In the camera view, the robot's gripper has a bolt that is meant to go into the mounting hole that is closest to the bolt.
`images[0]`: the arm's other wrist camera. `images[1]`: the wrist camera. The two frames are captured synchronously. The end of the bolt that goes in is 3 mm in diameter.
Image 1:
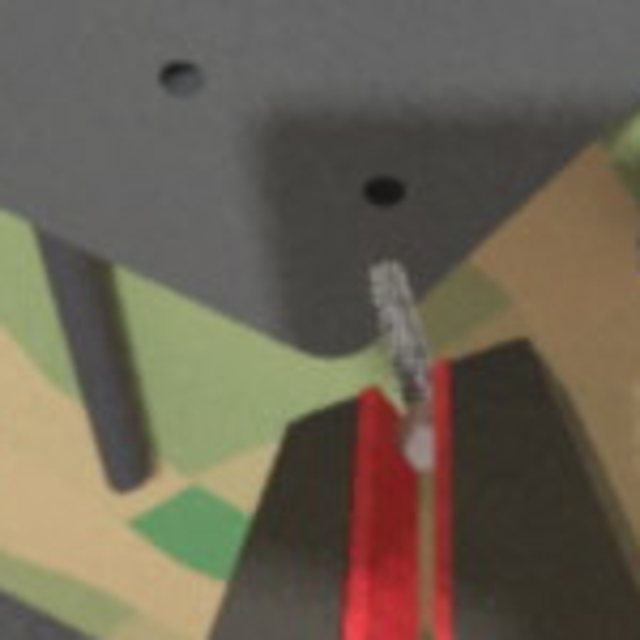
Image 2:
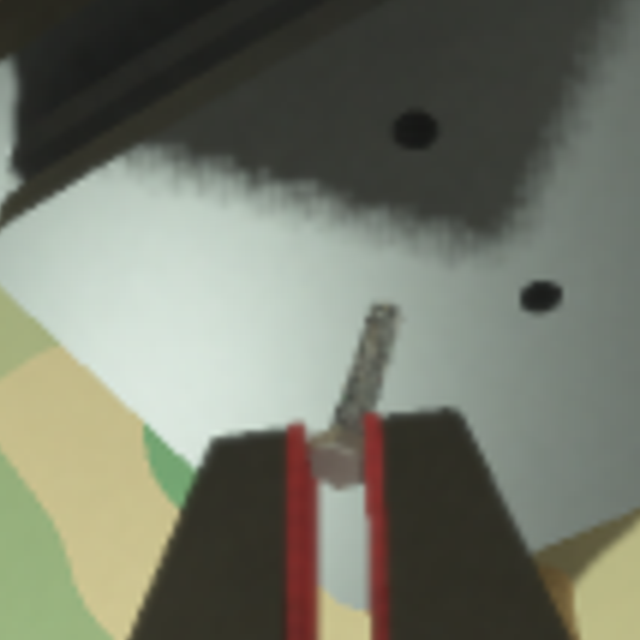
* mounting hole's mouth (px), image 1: [384, 191]
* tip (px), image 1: [385, 274]
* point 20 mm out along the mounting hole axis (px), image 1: [376, 353]
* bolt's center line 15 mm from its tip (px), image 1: [426, 414]
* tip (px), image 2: [386, 314]
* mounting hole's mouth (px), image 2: [414, 130]
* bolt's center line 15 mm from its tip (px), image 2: [344, 442]
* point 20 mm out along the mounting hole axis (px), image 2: [428, 274]
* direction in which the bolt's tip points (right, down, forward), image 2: [0.27, -0.73, 0.63]
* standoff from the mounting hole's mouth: 18 mm
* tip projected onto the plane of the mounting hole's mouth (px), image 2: [379, 187]
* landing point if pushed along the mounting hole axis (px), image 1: [391, 139]
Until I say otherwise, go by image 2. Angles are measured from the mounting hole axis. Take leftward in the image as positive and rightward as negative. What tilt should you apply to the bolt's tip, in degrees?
14.3°
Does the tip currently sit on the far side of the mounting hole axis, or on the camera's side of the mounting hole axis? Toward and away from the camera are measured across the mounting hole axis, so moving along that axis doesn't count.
far side
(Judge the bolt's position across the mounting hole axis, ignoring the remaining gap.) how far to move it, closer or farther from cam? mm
closer, 6 mm
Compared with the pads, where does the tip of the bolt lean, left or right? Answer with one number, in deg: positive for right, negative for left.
14.3
